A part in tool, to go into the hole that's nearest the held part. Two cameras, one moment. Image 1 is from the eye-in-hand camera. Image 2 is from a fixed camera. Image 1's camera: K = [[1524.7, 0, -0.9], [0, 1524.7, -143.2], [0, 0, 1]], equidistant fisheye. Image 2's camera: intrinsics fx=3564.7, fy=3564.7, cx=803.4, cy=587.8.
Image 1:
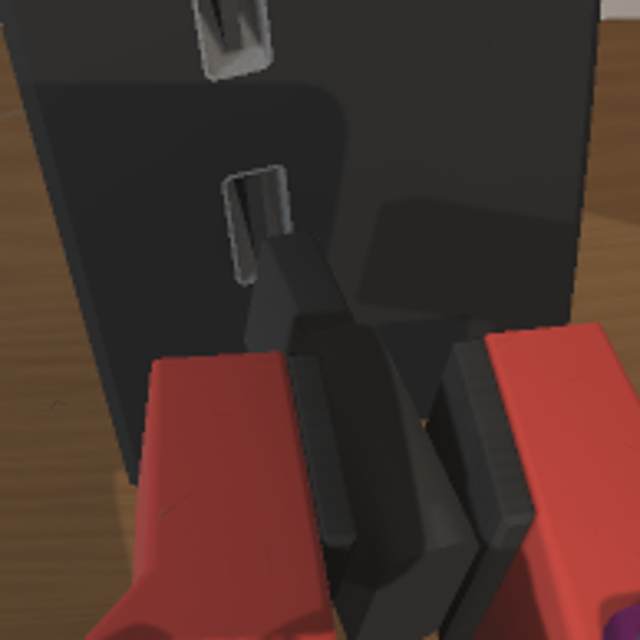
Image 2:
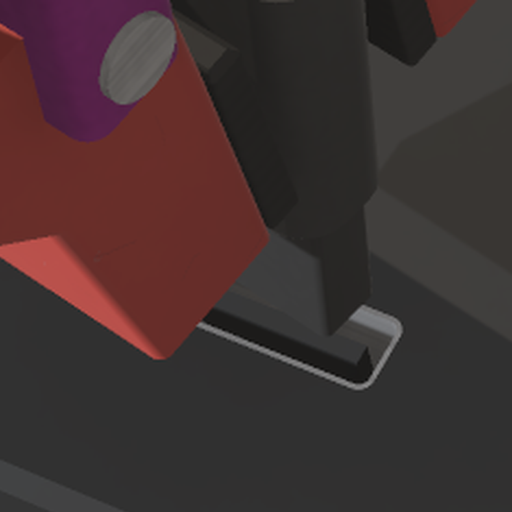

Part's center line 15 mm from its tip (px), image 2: (238, 93)
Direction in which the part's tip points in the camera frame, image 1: [-0.21, -0.56, 0.80]

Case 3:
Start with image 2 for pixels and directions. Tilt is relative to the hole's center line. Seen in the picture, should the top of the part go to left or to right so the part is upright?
left

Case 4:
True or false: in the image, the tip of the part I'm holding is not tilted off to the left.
False
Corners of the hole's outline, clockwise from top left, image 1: (225, 179), (281, 166), (292, 271), (240, 283)
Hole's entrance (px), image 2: (278, 315)
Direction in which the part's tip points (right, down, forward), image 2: [-0.05, 0.52, 0.85]
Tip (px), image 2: (260, 258)
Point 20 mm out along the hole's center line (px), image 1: (315, 420)
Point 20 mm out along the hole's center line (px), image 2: (220, 128)
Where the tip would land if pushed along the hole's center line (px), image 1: (259, 227)

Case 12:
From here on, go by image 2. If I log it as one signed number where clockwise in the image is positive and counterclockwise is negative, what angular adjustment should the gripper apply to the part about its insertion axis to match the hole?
-11°
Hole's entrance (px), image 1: (260, 227)

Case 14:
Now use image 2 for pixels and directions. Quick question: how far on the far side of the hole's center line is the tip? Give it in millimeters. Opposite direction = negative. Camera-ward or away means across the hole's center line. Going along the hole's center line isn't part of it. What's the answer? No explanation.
0.0
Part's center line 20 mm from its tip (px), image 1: (364, 486)
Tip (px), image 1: (276, 286)

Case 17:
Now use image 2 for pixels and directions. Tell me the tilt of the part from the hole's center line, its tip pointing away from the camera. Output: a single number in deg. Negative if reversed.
-4
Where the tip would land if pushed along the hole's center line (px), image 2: (278, 315)

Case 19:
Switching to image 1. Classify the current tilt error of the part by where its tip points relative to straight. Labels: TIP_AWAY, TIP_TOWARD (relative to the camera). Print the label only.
TIP_TOWARD

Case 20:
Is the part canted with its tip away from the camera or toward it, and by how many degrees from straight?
Tip toward the camera, 2°
